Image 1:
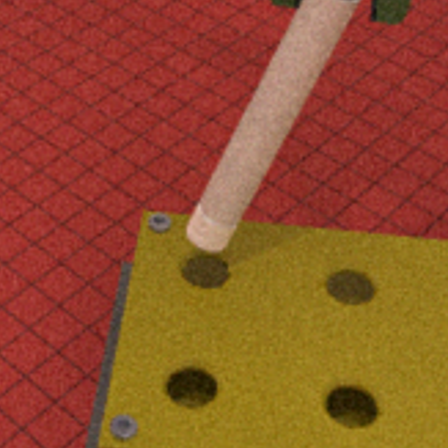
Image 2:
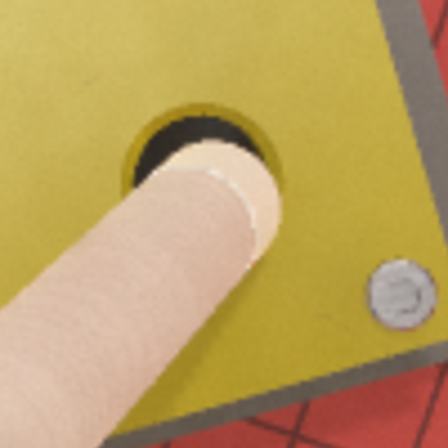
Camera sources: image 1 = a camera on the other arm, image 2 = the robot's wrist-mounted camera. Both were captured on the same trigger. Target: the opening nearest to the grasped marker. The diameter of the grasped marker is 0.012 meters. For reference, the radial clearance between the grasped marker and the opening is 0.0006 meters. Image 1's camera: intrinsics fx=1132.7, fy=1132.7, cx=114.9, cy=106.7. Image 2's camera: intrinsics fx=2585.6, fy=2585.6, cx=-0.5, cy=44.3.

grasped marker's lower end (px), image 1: (205, 237)
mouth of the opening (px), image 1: (206, 268)
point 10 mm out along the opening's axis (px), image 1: (207, 243)
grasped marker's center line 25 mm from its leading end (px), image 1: (240, 172)
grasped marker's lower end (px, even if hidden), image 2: (218, 202)
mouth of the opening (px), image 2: (201, 184)
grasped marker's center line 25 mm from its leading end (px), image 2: (145, 278)
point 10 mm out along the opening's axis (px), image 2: (206, 193)
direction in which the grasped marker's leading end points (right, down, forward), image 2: [0.32, -0.19, 0.93]
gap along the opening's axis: 11 mm
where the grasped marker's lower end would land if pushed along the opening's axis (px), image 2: (213, 192)
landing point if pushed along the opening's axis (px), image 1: (203, 265)

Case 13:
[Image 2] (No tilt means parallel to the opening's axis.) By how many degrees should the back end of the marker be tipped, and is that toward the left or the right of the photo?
16.7°, toward the right.

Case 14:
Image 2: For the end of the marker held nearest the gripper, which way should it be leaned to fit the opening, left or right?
right

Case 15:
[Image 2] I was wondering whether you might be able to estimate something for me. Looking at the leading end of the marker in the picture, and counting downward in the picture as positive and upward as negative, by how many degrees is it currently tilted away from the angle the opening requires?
-9.5°

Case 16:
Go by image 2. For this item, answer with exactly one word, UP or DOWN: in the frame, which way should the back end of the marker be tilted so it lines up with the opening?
UP

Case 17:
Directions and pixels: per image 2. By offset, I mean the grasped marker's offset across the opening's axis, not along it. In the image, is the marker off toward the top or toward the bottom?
Bottom

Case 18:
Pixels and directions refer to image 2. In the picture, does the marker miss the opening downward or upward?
It misses downward in the picture.
